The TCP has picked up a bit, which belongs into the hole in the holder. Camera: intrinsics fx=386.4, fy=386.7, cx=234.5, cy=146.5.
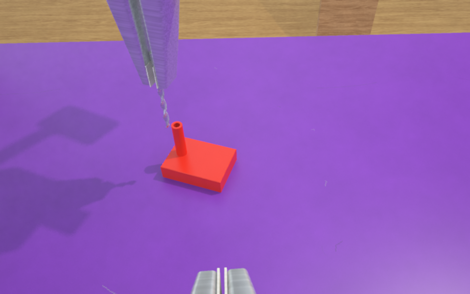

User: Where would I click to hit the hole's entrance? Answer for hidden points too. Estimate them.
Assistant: (176, 124)
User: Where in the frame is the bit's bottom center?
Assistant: (167, 126)
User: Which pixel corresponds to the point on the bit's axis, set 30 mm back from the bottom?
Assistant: (161, 96)
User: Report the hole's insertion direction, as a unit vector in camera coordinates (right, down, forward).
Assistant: [0.03, 0.70, 0.72]
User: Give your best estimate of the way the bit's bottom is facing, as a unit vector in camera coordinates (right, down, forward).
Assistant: [0.03, 0.70, 0.71]
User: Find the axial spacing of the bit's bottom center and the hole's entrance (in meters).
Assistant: 0.010 m
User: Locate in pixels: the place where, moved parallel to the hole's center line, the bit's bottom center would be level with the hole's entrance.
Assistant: (169, 135)
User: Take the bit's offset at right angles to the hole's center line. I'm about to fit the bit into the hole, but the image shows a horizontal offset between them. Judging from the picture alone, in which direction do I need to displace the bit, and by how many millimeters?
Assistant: Right, 7 mm.
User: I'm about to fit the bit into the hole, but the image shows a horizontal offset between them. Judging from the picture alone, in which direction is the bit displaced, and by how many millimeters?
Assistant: Left, 7 mm.
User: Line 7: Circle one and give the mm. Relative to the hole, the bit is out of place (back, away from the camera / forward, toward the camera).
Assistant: Forward, toward the camera, 11 mm
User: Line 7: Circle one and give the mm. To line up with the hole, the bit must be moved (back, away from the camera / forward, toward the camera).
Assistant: Back, away from the camera, 11 mm
